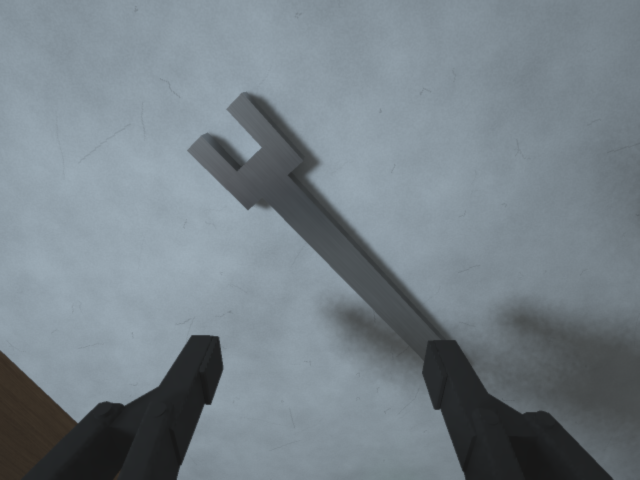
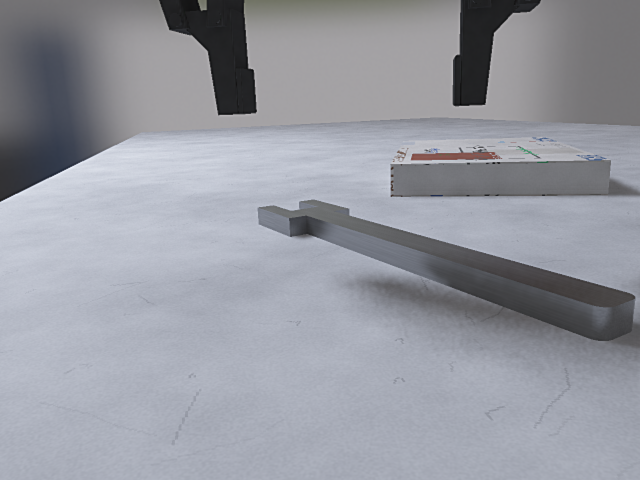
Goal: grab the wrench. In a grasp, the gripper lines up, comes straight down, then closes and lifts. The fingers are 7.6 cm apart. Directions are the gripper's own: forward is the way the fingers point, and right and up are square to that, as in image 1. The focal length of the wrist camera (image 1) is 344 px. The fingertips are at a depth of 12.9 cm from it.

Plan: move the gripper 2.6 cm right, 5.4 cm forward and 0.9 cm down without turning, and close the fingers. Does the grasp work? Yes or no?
Yes

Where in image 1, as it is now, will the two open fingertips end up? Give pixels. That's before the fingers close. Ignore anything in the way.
(300, 293) and (444, 295)
